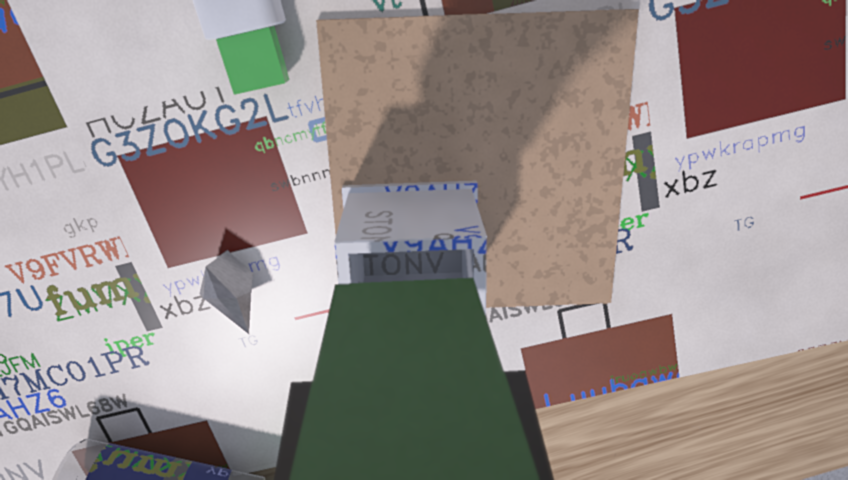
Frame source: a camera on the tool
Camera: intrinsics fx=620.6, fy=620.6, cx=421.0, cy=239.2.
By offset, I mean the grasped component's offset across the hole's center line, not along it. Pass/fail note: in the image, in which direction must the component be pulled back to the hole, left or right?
Right
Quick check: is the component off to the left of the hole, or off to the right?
It's off to the left.
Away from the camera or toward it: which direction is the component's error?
Toward the camera.
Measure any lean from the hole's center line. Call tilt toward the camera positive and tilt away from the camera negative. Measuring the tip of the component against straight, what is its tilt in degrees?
-3°
